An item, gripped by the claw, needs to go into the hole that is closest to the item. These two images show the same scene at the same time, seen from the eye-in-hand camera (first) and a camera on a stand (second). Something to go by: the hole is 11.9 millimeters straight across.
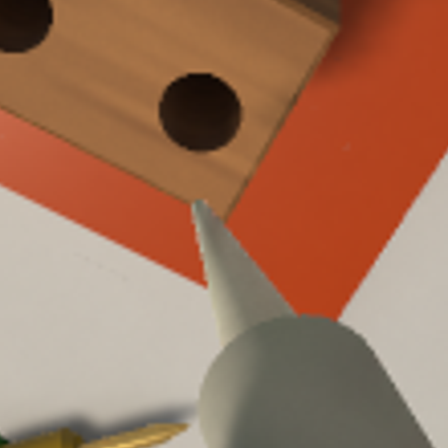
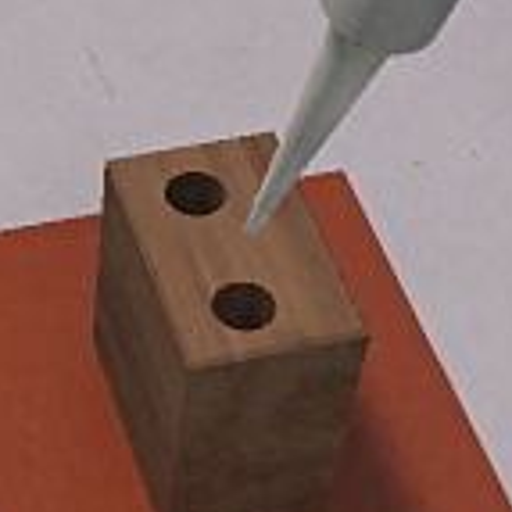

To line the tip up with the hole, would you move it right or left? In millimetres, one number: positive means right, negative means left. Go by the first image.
-2.4

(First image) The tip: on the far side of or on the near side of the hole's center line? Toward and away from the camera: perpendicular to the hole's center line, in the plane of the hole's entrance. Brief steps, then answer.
The first image: tip at (199, 207), hole at (200, 113)
The second image: tip at (250, 230), hole at (243, 306)
Let g be the gap along the axis, d the offset away from the first image's camera, and s the offset to the right in the first image
s ≈ 2.4 mm
In the first image it looks 11.8 mm out along the axis: 0.35 g + 0.94 d - 0.02 s = 11.8
In the second image it looks 12.9 mm out along the axis: 0.67 g - 0.5 d - 0.55 s = 12.9
Solving: g = 24.0 mm, d = 3.7 mm
Answer: far side

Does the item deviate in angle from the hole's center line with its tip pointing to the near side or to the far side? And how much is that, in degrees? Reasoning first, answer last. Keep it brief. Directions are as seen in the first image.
Tip at (199, 207)
50 mm back along its center line: (281, 377)
If it were straight, that would be at (162, 410)
The difference has a component of 47.2 px to the near side
At about 8.51 px/mm, that's 47.2 / 8.51 = 5.5 mm
Its back end leans asin(5.5 / 50) = 6° that way, so its tip points to the far side
Answer: 6 degrees to the far side
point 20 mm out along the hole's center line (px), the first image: (189, 166)
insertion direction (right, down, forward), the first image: [0.00, -0.53, 0.85]
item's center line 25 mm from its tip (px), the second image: (303, 137)
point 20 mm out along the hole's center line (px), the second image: (257, 229)
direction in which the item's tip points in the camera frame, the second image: [-0.19, 0.45, 0.87]
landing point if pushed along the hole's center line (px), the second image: (234, 322)
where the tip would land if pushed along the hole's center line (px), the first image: (212, 140)
